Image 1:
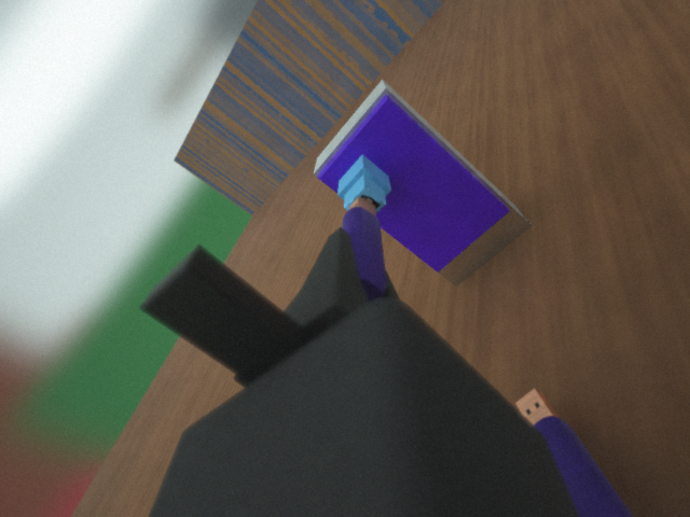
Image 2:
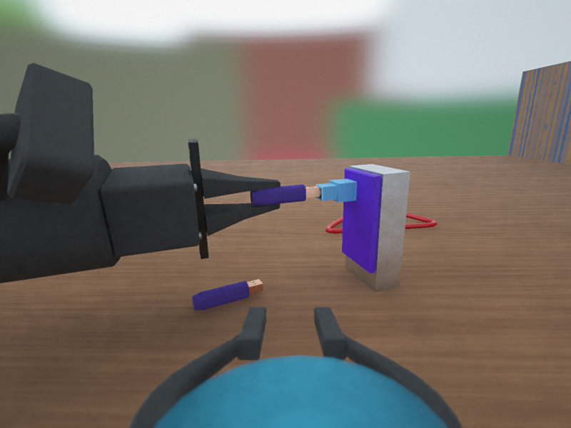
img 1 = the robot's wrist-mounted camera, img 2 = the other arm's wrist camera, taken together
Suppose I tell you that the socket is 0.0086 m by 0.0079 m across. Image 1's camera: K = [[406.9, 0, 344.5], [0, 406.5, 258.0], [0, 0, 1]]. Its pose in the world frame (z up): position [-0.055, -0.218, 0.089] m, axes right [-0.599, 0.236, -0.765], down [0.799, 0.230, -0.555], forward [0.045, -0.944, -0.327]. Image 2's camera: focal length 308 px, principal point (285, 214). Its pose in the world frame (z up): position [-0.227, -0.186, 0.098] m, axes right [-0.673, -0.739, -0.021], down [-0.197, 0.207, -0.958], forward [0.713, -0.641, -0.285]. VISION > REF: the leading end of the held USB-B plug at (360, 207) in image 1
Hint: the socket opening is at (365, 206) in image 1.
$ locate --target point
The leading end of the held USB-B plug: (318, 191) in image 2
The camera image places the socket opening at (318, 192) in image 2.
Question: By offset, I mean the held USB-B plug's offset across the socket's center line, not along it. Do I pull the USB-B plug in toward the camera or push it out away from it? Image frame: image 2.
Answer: Pull it in toward the camera, 1.1 mm.

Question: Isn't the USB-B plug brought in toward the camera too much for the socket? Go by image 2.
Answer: No

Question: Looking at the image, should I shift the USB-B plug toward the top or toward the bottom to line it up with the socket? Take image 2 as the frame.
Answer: Shift it toward the bottom of the image.
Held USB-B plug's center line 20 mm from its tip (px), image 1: (361, 232)
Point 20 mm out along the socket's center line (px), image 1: (366, 231)
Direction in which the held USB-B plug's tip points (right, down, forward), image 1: [0.02, -0.53, 0.85]
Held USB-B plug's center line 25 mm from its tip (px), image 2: (288, 194)
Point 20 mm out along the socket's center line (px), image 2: (295, 195)
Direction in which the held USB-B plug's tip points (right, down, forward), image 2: [0.94, -0.11, 0.31]
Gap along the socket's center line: 0.0001 m
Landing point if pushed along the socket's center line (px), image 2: (318, 191)
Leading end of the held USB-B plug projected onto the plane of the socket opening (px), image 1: (360, 207)

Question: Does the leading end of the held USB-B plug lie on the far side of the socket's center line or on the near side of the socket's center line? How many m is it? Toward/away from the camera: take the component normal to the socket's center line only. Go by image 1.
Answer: 0.0004 m to the far side
